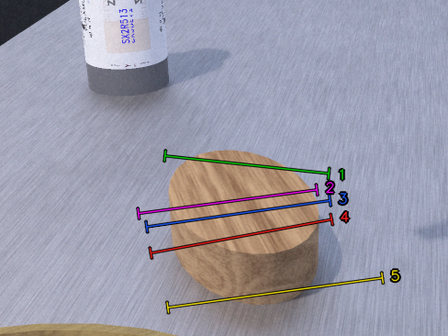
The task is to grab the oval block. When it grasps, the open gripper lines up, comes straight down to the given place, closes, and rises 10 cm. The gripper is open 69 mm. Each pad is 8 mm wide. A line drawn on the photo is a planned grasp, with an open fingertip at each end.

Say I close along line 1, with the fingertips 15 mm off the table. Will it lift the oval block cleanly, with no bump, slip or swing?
No.
